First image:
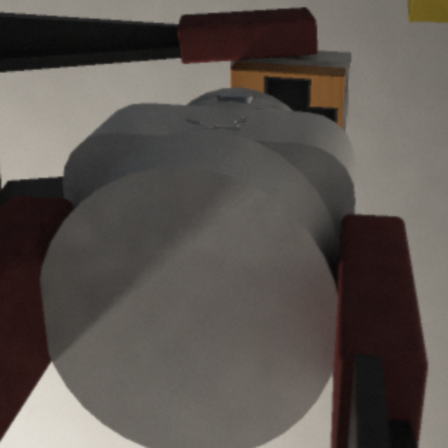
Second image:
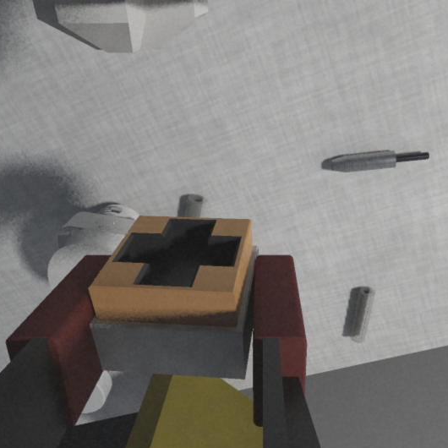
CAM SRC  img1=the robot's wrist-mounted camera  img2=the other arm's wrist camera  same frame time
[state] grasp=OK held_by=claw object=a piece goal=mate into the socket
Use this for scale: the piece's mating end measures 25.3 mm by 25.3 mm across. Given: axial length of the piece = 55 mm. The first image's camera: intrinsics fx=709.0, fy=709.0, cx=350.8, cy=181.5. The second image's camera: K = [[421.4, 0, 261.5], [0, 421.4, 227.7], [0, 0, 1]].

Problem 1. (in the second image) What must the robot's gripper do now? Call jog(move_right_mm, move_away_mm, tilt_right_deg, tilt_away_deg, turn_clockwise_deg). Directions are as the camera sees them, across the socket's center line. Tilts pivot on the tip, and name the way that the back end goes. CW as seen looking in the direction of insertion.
jog(3.3, 4.2, 0, 0, 0)
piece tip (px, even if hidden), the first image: (245, 181)
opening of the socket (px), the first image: (286, 127)
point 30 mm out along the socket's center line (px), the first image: (275, 165)
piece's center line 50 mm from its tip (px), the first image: (197, 305)
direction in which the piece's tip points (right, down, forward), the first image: [0.00, -0.38, 0.93]
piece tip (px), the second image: (131, 47)
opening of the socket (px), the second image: (179, 248)
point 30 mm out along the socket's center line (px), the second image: (161, 122)
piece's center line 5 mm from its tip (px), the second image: (126, 14)
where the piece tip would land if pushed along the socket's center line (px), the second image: (166, 260)
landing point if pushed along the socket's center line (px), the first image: (267, 120)
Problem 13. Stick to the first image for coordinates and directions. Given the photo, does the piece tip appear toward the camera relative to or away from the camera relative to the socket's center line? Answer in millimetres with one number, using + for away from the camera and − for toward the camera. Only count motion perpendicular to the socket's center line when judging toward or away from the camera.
0
